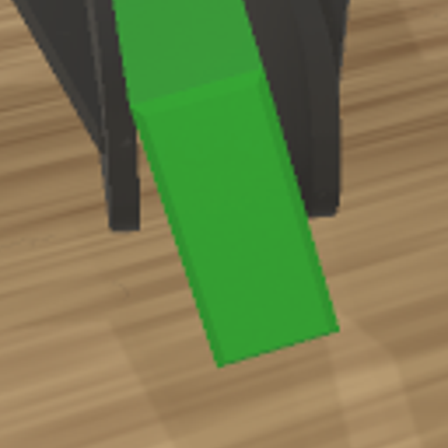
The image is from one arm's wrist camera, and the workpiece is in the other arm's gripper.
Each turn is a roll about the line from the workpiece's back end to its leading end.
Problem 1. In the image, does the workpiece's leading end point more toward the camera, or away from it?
Toward
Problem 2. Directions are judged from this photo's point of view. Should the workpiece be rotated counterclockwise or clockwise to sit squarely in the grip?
Clockwise
